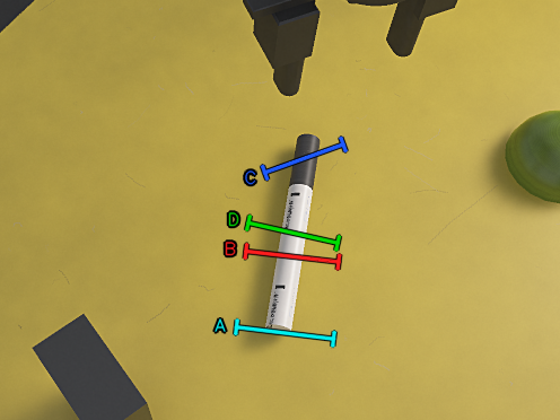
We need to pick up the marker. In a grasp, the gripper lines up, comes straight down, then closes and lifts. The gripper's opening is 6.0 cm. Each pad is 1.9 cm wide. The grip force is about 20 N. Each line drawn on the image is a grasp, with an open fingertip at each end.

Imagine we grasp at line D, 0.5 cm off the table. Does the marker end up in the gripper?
No.
